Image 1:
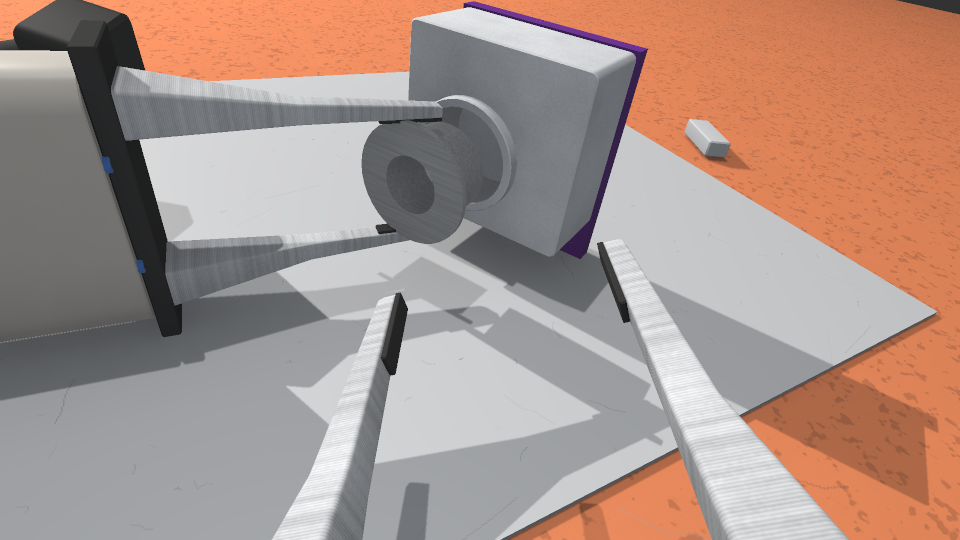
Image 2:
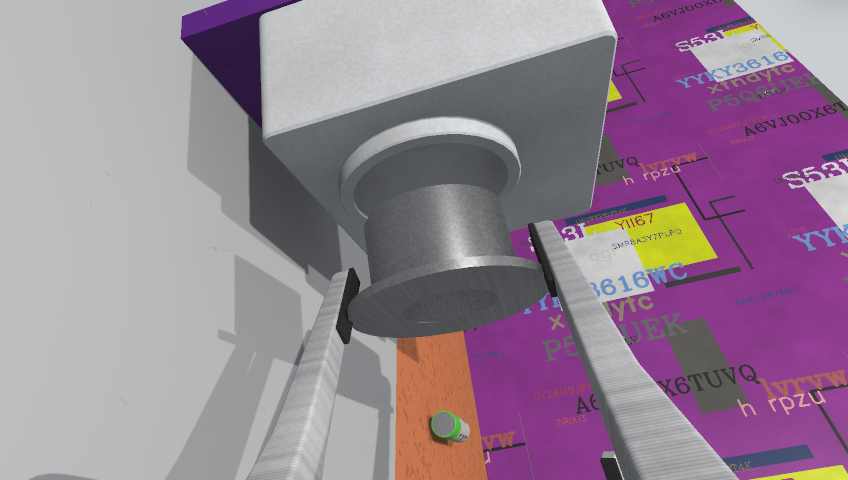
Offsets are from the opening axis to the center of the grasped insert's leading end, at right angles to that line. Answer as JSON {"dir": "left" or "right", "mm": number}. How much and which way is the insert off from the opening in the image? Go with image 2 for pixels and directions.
{"dir": "left", "mm": 0.9}
